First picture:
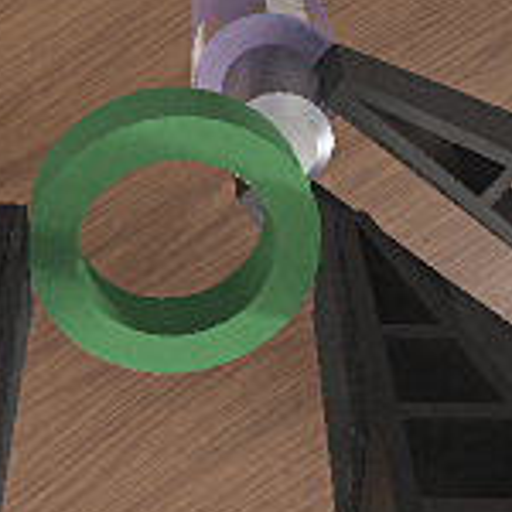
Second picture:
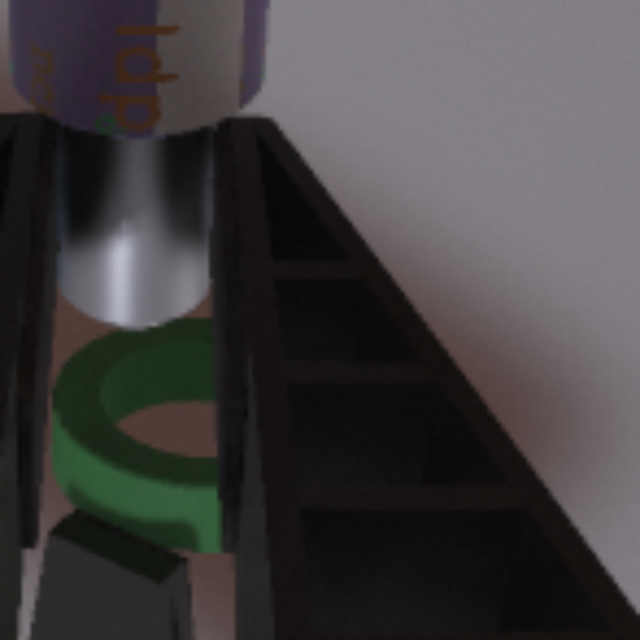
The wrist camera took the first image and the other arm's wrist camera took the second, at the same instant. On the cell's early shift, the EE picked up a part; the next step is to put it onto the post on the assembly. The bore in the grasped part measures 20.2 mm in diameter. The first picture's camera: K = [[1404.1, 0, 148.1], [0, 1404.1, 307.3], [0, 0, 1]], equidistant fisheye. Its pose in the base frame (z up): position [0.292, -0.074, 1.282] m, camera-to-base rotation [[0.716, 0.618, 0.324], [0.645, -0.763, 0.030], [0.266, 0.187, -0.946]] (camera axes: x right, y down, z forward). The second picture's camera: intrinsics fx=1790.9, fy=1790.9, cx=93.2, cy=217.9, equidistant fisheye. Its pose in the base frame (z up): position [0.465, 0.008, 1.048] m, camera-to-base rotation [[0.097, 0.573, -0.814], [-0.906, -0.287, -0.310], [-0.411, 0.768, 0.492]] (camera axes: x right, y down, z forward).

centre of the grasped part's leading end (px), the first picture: [169, 215]
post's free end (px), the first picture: [279, 149]
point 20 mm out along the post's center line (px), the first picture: [290, 223]
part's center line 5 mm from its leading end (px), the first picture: [173, 238]
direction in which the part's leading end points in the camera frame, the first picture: [-0.08, -0.53, 0.85]
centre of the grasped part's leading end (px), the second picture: [203, 396]
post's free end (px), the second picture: [133, 295]
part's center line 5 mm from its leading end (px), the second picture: [200, 437]
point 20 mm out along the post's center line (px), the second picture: [130, 466]
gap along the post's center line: 20.5 mm
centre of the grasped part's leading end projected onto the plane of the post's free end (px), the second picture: [212, 224]
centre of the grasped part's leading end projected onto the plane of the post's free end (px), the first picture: [171, 141]
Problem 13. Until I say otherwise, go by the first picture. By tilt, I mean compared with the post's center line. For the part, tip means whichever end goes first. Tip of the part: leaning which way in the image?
Left
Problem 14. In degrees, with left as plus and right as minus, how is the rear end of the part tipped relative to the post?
-6°
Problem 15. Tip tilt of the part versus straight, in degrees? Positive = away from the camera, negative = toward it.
-3°
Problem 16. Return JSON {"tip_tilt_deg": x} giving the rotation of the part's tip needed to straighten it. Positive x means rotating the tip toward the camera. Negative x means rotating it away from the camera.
{"tip_tilt_deg": -3}
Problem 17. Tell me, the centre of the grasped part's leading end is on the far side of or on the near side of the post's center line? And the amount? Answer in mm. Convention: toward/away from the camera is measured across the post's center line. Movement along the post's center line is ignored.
2.0 mm to the near side
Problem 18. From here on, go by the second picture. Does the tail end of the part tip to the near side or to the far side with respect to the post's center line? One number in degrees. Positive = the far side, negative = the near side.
-6
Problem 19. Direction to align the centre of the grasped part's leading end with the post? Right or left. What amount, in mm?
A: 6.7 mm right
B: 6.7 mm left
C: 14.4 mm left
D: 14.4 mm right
B
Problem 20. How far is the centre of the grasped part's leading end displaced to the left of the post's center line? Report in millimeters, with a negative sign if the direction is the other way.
-6.7
